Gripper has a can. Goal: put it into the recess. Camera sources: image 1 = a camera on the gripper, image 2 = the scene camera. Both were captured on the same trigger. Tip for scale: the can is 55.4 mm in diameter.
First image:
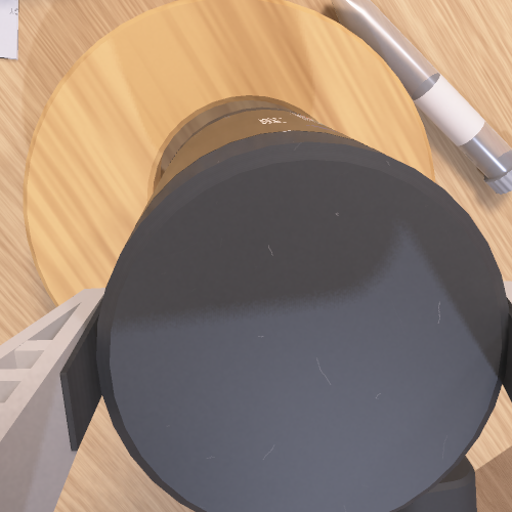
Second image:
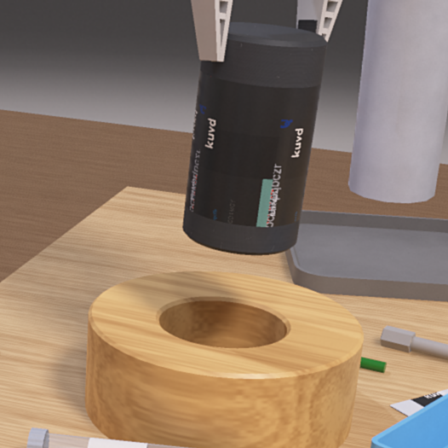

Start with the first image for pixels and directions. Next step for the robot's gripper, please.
Shift the can 6 mm down in the image. Then guide it straight in.
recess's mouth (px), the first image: (250, 197)
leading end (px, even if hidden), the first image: (262, 210)
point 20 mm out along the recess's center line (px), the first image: (254, 210)
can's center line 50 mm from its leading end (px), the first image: (278, 259)
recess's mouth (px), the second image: (223, 320)
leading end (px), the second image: (238, 237)
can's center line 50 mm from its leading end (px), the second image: (252, 135)
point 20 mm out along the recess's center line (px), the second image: (226, 283)
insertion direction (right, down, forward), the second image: [-0.05, 0.92, 0.38]
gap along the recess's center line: 46 mm
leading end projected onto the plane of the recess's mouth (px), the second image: (230, 324)
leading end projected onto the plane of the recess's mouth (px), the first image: (250, 180)

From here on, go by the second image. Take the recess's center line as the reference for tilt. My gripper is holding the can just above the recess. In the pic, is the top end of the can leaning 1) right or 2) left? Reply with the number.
1

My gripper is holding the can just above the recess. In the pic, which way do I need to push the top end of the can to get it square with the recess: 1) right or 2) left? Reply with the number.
2
